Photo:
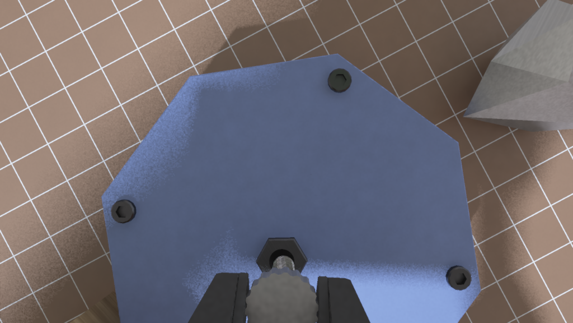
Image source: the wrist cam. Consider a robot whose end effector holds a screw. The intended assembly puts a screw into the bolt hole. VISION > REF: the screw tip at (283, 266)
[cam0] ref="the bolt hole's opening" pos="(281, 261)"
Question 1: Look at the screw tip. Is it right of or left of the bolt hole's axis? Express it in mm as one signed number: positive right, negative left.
0.6
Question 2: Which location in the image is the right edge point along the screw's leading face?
(294, 266)
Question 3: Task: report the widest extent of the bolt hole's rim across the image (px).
25 px
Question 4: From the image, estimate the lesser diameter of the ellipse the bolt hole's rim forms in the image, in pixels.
25 px
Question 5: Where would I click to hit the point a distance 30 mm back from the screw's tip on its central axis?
(282, 302)
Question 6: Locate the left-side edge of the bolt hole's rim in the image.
(269, 261)
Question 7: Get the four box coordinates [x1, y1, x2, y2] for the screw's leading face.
[273, 255, 294, 276]
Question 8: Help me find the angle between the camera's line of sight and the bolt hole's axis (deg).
13 degrees
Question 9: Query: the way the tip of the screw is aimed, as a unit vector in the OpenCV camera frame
[0.00, 0.00, 1.00]
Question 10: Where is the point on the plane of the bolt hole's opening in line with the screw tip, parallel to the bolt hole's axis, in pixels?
(283, 261)
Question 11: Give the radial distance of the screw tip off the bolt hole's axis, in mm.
0.6 mm
